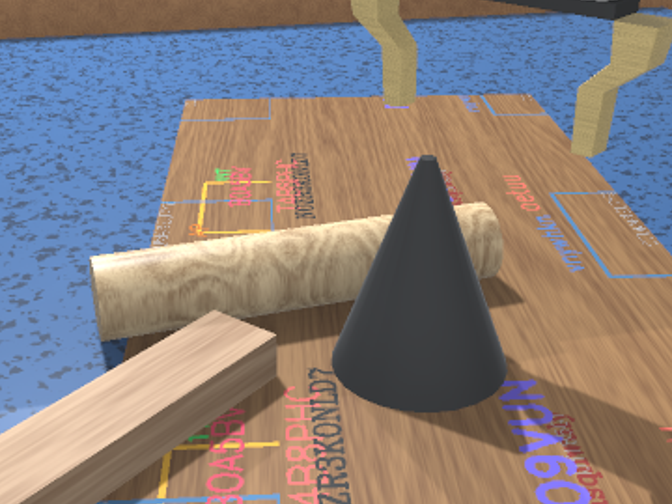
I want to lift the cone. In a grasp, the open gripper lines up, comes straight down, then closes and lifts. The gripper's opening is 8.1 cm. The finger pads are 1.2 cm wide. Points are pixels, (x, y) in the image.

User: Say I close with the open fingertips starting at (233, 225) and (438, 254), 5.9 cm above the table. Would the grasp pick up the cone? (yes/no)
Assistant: no
